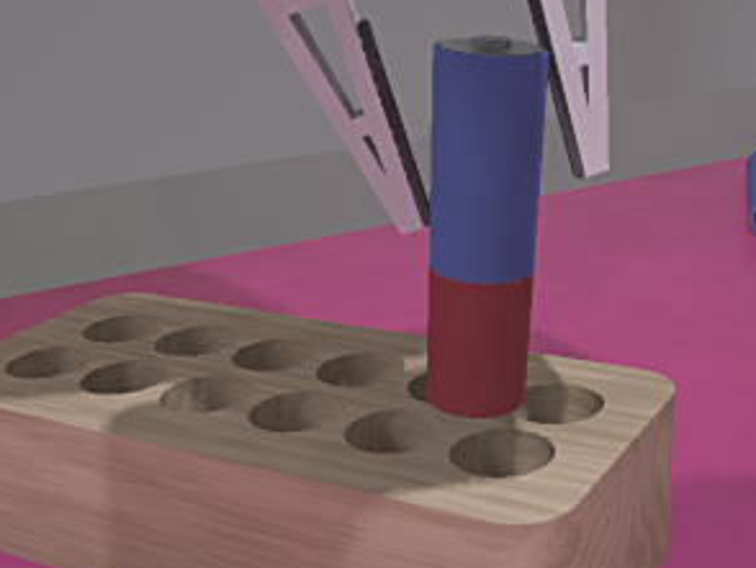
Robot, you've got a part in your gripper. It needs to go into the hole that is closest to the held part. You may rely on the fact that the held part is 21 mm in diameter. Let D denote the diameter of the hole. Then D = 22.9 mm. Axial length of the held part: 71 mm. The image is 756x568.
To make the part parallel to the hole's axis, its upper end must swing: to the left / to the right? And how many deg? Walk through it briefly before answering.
Tip at (475, 397)
50 mm back along its center line: (486, 158)
If it were straight, that would be at (463, 156)
The difference has a component of 23.2 px to the right
At about 5.28 px/mm, that's 23.2 / 5.28 = 4.4 mm
Its upper end leans asin(4.4 / 50) = 5° that way, so its tip points to the left
=> left, 5°
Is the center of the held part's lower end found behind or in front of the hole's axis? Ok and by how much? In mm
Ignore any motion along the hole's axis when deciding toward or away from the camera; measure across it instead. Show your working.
Tip at (475, 397), hole at (502, 452)
Gap along the axis ≈ 11.7 mm
Pushed straight in, it lands at (478, 446)
Its miss has a component of 6.4 px away from the viewer
Scale that way ≈ 2.1 px/mm
Offset = 6.4 / 2.1 = 3.0 mm
=> behind, 3.0 mm
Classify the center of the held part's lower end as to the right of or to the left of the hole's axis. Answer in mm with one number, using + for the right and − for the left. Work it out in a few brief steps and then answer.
Tip at (475, 397), hole at (502, 452)
Gap along the axis ≈ 11.7 mm
Pushed straight in, it lands at (478, 446)
Its miss has a component of 23.7 px to the left
Scale that way ≈ 4.63 px/mm
Offset = 23.7 / 4.63 = 5.1 mm
=> -5.1
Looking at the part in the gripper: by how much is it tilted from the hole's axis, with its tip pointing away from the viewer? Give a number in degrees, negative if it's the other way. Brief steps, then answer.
If it were straight, the part would be seen about 66° from end-on
It's seen about 64° from end-on
Its upper end leans 66 - 64 = 2° toward the viewer, so its tip points away from the viewer
=> 2
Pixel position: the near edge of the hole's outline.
(503, 477)
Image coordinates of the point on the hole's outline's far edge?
(500, 428)
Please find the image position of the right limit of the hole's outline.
(555, 449)
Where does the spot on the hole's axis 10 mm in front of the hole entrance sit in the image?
(500, 409)
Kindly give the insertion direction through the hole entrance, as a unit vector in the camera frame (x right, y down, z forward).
[0.04, 0.88, 0.48]
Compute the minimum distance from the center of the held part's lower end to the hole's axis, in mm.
6.0 mm
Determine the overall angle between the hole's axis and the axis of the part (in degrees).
5°
